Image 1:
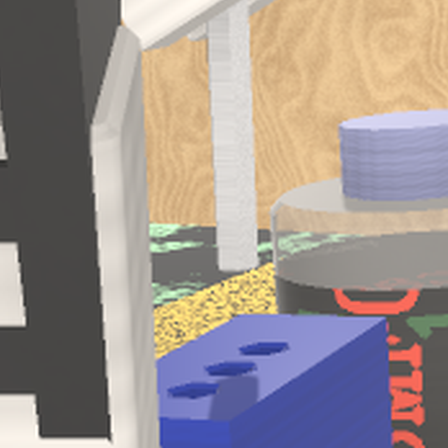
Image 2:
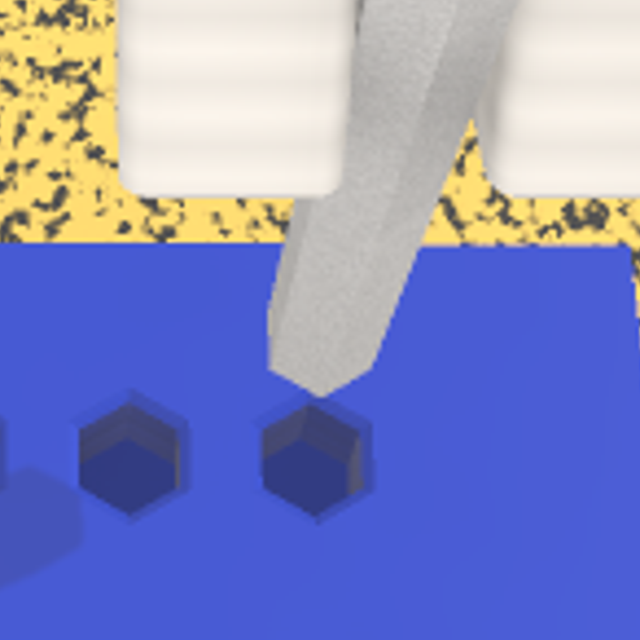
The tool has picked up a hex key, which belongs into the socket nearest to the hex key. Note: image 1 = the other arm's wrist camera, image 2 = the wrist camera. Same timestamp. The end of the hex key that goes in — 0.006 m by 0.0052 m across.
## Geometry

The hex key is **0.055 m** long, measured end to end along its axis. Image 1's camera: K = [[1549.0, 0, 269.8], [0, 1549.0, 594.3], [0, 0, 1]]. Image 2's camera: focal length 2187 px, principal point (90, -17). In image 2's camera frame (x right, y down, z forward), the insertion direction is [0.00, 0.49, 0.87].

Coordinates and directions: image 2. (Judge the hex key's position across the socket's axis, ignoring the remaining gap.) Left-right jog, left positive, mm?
-1.3 mm
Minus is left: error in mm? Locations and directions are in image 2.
-1.3 mm
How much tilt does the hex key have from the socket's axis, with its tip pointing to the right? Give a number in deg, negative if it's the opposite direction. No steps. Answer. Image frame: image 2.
-1
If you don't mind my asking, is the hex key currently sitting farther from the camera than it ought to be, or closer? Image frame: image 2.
farther
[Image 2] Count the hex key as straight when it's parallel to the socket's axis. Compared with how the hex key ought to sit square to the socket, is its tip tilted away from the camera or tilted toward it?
Away from the camera
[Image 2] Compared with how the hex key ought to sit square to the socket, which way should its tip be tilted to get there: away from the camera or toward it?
Toward it
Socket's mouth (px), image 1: (263, 348)
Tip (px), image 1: (238, 267)
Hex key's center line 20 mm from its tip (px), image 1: (231, 112)
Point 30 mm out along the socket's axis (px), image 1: (245, 119)
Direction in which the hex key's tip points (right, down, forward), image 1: [0.04, 0.91, 0.40]
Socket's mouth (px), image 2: (312, 455)
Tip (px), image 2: (318, 342)
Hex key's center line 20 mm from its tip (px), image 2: (361, 204)
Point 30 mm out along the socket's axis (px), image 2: (372, 250)
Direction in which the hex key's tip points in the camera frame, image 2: [0.00, 0.45, 0.89]
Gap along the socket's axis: 11.1 mm
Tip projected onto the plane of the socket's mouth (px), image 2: (300, 410)
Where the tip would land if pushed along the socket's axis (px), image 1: (245, 349)
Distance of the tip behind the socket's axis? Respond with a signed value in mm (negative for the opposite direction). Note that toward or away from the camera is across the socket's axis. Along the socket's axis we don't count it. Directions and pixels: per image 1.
0.7
